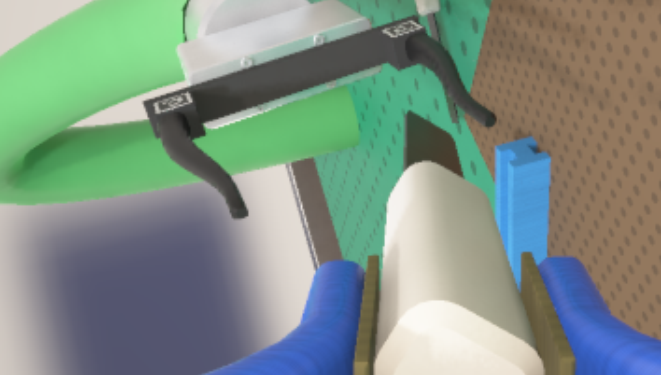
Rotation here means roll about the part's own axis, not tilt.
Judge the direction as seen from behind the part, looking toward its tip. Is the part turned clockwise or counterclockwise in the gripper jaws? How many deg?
Clockwise, 32°

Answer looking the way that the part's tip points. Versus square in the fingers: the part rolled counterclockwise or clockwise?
Clockwise

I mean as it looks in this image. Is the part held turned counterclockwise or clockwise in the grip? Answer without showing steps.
Clockwise
